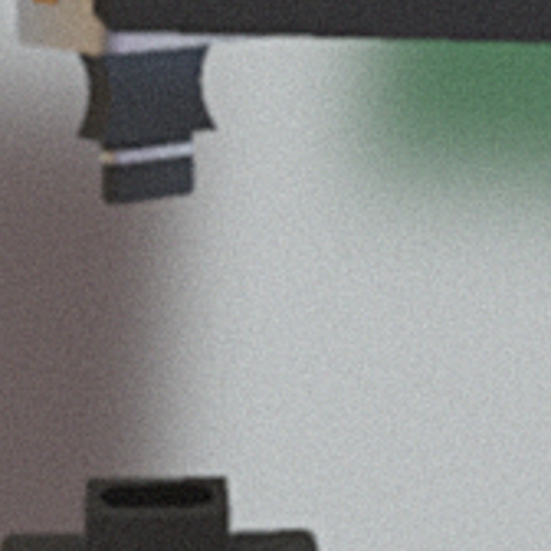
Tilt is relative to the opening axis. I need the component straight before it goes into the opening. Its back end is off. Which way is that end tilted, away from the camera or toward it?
Away from the camera.

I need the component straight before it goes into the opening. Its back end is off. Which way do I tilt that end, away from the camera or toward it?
Toward the camera.

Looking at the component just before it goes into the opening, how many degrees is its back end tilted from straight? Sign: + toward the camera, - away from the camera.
-9°

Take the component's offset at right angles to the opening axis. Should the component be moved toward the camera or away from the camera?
toward the camera
